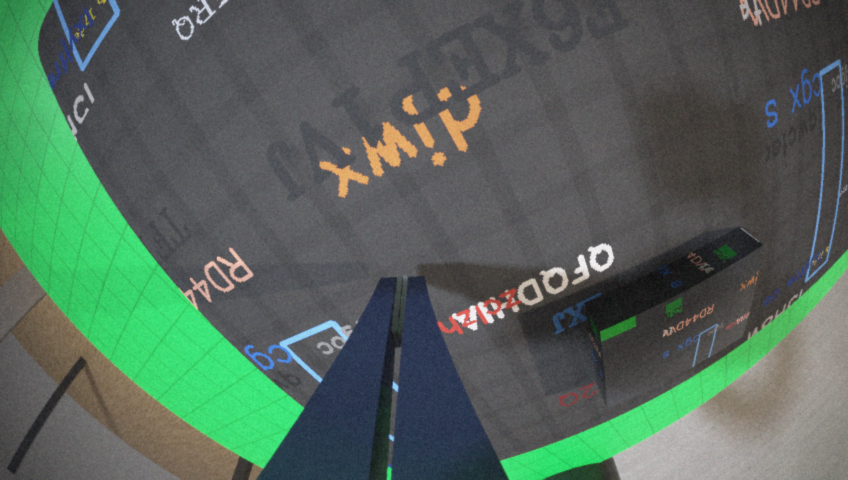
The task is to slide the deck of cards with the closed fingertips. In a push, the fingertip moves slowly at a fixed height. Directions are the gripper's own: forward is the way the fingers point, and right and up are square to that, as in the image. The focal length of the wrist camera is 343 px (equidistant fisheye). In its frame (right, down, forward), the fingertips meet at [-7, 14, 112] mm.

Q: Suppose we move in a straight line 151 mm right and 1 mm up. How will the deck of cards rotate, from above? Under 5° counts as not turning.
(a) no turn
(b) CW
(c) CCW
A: b

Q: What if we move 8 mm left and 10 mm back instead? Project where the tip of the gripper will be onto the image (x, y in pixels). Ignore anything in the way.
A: [377, 302]

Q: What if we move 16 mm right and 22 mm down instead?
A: [453, 331]

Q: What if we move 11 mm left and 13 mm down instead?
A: [376, 313]

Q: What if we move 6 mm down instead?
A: [405, 296]
